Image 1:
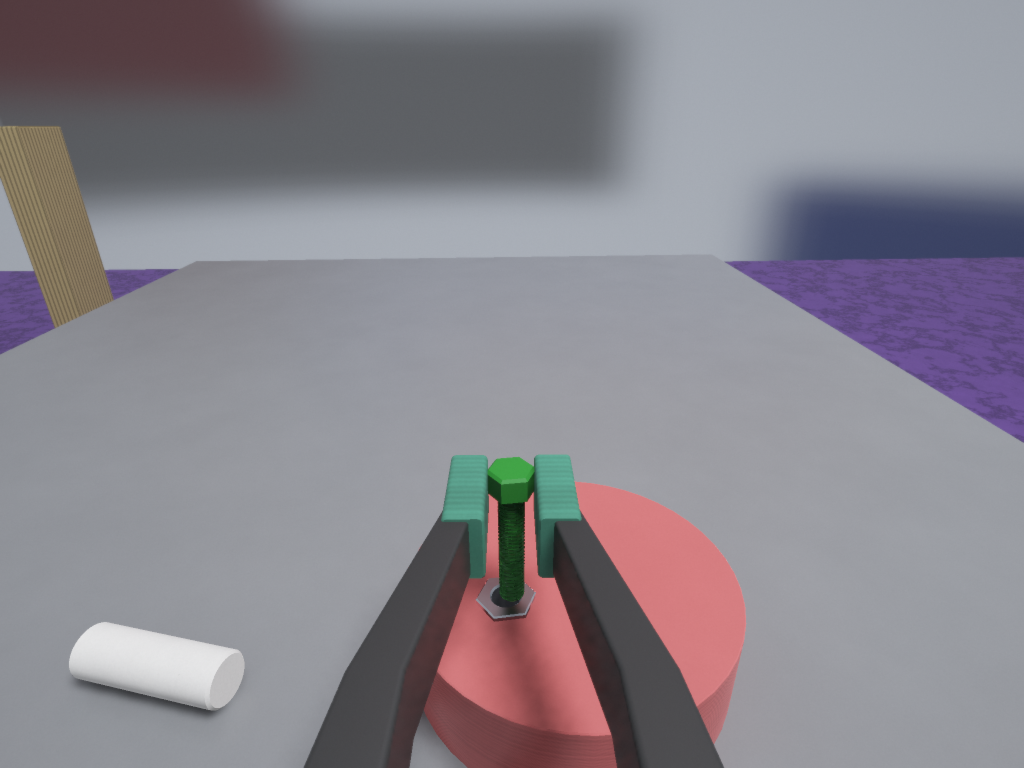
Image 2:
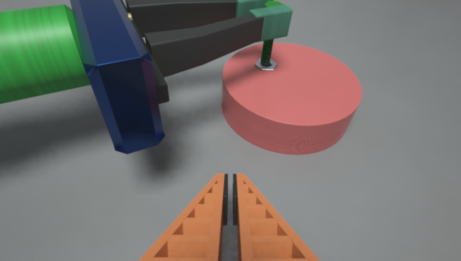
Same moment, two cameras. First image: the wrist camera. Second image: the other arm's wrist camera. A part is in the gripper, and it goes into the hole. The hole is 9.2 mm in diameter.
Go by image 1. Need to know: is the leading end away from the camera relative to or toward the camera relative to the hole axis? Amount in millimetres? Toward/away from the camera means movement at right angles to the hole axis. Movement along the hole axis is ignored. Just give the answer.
toward, 2.7 mm
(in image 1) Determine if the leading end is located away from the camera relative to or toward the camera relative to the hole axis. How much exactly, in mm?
toward, 2.7 mm
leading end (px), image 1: [511, 592]
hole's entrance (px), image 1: [506, 595]
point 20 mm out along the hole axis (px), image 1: [505, 545]
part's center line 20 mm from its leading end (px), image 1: [511, 541]
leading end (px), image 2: [265, 61]
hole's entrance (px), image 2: [266, 63]
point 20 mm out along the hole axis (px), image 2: [269, 41]
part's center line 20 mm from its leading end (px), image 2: [268, 38]
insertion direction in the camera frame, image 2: [-0.05, 0.70, 0.72]
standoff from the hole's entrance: 3.8 mm
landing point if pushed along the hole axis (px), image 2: [264, 65]
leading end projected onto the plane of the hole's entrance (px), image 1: [511, 601]
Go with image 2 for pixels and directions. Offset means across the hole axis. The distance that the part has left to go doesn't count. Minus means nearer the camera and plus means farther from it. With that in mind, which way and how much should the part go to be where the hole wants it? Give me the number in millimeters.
+3.1 mm
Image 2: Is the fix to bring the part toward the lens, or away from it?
Away from the lens, 3.1 mm.
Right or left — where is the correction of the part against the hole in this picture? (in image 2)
Right
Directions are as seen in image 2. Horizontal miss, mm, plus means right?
-1.1 mm
